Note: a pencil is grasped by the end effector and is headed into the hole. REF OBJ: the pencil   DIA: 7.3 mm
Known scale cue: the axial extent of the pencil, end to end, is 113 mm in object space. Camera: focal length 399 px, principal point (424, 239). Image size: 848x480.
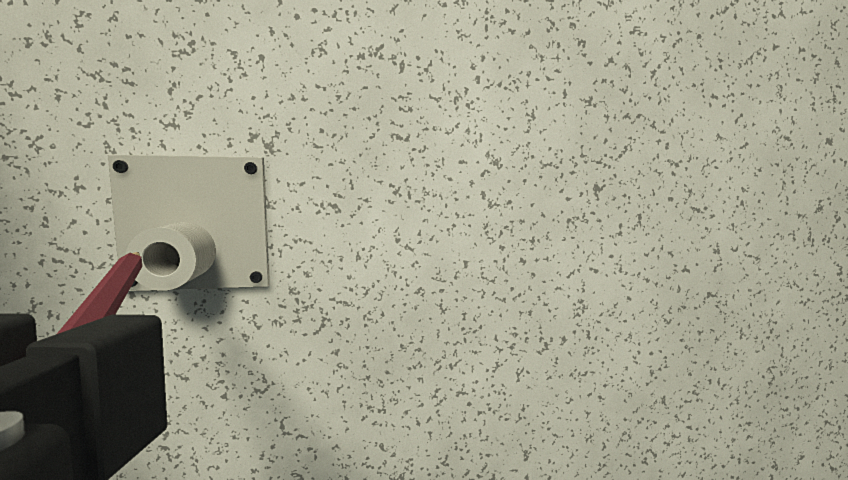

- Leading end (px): (137, 252)
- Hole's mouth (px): (161, 259)
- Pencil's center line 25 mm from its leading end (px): (127, 268)
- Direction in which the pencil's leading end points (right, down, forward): [-0.48, -0.18, 0.86]
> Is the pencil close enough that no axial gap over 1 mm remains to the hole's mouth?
No
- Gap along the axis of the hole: 18.9 mm
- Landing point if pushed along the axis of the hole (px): (161, 245)
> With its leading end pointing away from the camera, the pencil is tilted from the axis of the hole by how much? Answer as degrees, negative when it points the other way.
+17
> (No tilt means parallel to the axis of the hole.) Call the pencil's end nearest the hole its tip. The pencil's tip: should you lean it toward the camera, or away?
toward
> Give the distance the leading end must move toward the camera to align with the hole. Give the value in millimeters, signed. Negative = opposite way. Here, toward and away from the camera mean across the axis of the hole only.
-2.3
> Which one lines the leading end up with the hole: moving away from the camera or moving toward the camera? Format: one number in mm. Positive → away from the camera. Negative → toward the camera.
+2.3
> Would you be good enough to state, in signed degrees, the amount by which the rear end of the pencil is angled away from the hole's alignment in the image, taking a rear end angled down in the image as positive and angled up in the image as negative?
+9°
